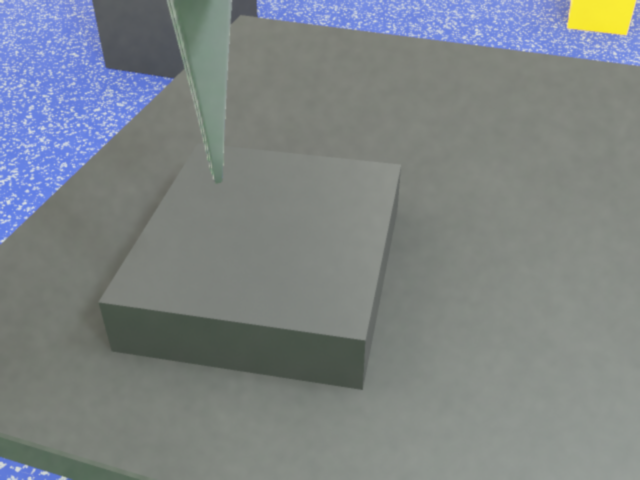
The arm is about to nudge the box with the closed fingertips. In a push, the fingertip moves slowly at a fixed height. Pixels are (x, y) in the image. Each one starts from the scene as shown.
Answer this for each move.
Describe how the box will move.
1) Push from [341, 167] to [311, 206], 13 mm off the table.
It slides along with almost no turn.
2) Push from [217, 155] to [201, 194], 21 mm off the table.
It slides, and turns counterclockwise by about 10° (seen from above).
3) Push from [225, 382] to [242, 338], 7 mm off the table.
It slides along with almost no turn.
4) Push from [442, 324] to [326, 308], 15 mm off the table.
It slides, and turns clockwise by about 10° (seen from above).
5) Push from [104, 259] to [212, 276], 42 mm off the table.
It slides, and turns counterclockwise by about 20° (seen from above).
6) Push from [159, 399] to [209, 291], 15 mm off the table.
It slides, and turns clockwise by about 10° (seen from above).
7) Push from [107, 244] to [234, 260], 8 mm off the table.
It slides along with almost no turn.
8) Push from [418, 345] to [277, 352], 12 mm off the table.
It slides, and turns clockwise by about 25° (seen from above).
